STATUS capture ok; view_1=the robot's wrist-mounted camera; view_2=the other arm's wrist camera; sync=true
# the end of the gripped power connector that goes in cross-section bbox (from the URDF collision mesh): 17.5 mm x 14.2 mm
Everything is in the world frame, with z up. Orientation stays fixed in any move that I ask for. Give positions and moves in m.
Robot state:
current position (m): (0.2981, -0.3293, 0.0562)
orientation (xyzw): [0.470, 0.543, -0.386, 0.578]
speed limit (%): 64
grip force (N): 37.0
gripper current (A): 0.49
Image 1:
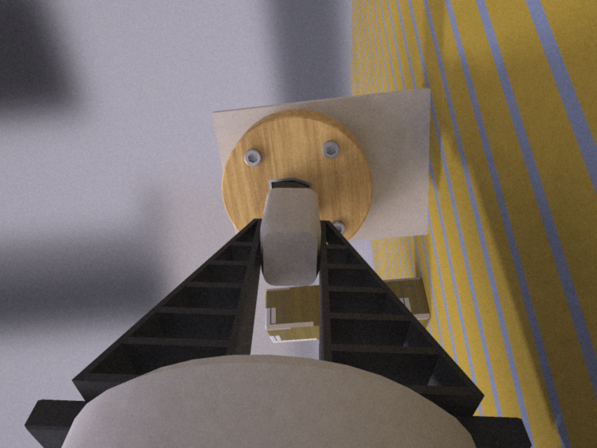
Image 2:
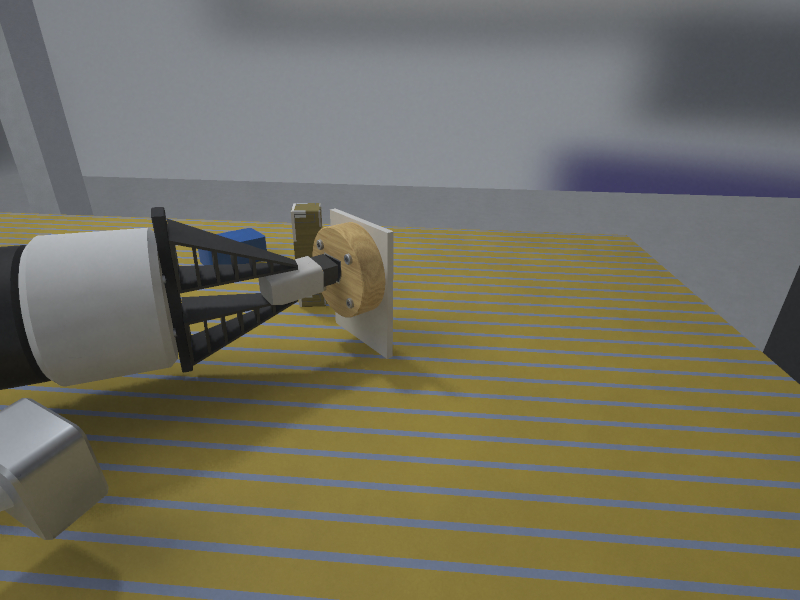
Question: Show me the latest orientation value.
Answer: [0.470, 0.543, -0.386, 0.578]

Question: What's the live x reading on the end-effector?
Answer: 0.2981
